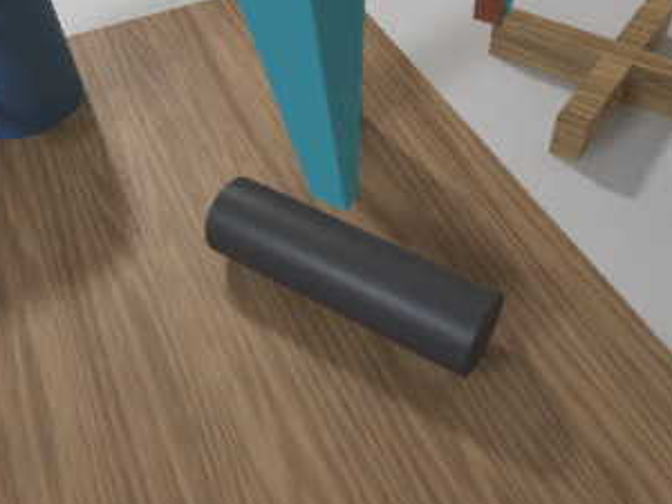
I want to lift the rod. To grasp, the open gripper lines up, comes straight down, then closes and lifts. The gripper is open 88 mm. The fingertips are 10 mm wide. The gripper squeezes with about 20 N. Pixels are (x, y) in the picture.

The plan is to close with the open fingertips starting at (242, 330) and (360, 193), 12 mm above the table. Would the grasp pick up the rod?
Yes.
